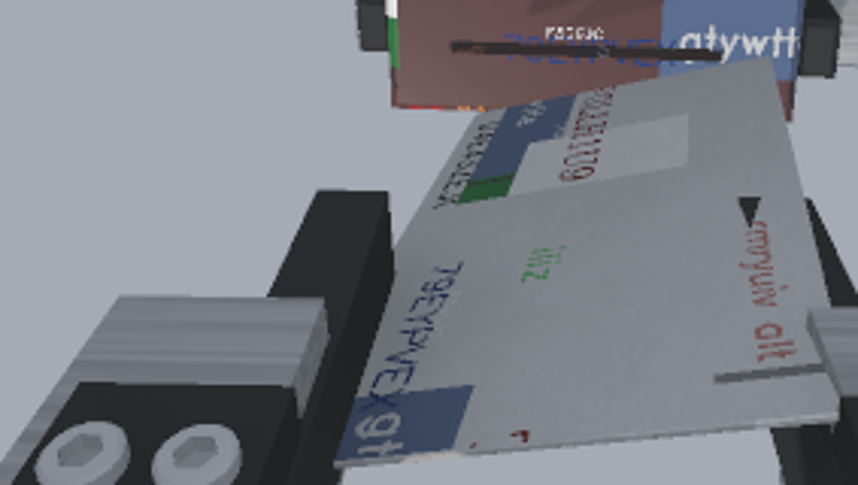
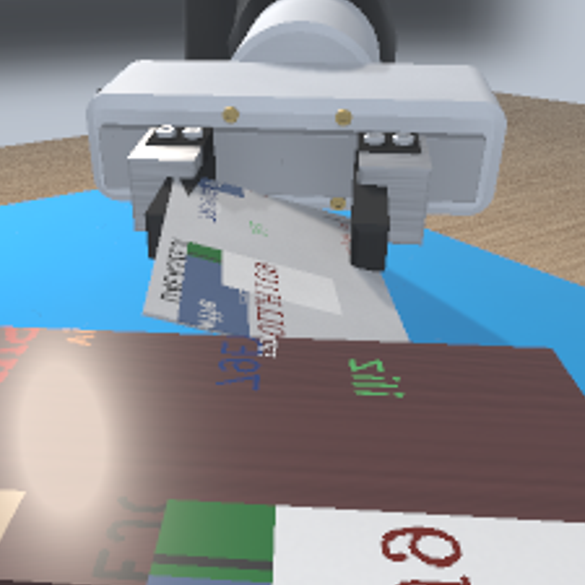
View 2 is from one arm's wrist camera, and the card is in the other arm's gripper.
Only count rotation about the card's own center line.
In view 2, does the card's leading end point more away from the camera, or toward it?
Toward

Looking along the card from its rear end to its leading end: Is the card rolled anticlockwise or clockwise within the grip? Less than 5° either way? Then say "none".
Anticlockwise

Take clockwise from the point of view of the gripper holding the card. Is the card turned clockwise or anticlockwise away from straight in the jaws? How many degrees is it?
Anticlockwise, 16.2°

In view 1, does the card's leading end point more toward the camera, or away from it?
Away
